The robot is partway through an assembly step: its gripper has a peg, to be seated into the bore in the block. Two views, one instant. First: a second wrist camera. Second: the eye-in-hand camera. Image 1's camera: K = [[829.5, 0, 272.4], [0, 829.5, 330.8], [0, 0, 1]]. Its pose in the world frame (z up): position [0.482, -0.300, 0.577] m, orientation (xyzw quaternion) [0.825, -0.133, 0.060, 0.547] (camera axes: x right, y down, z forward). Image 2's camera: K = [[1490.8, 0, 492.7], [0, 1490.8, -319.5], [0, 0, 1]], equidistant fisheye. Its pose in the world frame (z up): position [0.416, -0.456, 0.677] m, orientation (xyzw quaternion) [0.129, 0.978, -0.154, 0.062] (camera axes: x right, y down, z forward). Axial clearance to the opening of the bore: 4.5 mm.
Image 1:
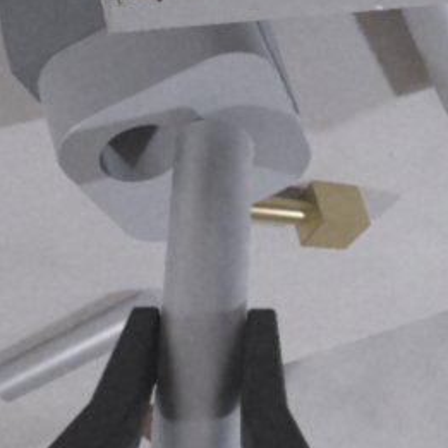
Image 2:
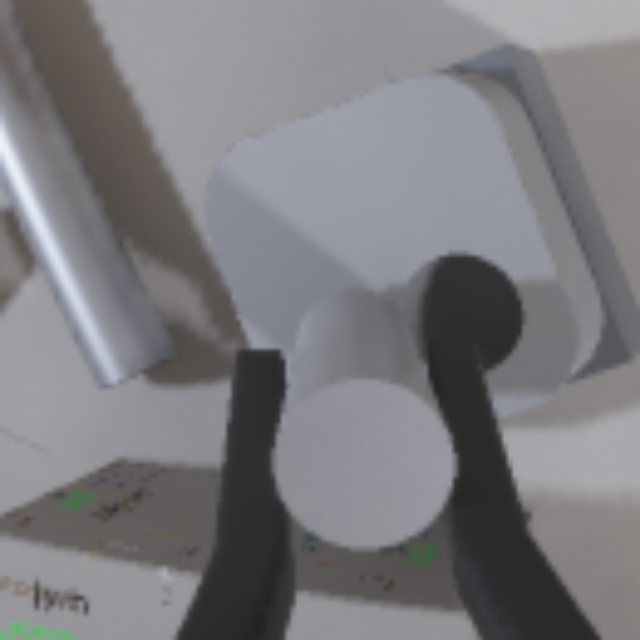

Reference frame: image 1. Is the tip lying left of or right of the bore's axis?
right

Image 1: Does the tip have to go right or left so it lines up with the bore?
left

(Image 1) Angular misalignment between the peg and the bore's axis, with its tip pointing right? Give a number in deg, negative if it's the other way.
19

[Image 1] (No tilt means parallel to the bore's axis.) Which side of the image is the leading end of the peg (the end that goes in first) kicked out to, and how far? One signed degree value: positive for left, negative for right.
-19°
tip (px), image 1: (213, 144)
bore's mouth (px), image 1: (142, 154)
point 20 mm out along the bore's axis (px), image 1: (167, 234)
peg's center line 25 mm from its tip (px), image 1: (207, 253)
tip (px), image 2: (354, 343)
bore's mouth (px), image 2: (460, 315)
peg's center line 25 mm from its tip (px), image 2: (356, 371)
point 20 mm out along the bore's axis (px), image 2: (421, 339)
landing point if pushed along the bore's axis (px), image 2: (364, 338)
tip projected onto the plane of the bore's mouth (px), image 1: (207, 127)

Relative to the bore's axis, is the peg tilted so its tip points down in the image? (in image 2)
yes

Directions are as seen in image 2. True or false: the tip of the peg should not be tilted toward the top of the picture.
False
